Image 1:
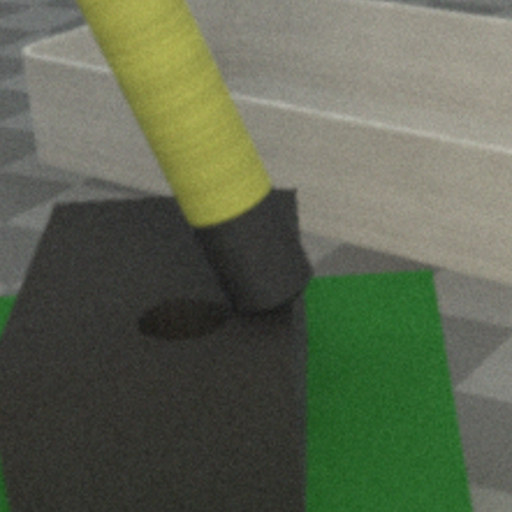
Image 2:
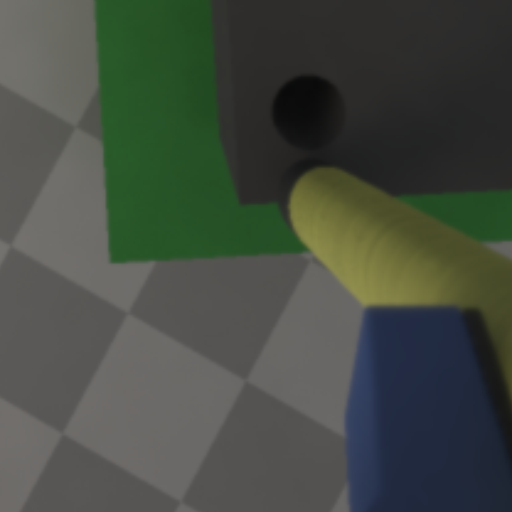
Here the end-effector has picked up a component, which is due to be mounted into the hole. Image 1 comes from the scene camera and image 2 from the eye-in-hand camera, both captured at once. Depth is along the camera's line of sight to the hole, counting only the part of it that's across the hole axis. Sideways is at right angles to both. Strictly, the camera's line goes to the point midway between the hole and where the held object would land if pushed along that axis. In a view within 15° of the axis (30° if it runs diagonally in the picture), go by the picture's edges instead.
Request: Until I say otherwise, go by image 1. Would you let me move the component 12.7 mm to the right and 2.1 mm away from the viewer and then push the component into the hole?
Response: Not yet. That move goes the wrong way. Swing the component's rear end 19° to the right, pivoting on its leading end. Move the component 12.7 mm to the left and 2.1 mm away from the viewer. Then push it straight in.
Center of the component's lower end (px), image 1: (274, 293)
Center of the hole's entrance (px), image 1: (183, 319)
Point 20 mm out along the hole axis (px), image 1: (167, 182)
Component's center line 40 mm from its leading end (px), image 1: (144, 28)
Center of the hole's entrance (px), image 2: (308, 112)
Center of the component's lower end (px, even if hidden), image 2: (313, 198)
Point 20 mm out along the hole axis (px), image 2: (337, 165)
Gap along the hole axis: 3.4 mm
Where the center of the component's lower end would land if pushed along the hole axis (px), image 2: (308, 188)
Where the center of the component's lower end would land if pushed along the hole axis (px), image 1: (276, 316)
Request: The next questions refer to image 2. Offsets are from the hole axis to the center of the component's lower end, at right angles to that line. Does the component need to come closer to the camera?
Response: Yes.
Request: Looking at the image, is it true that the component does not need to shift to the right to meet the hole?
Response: No
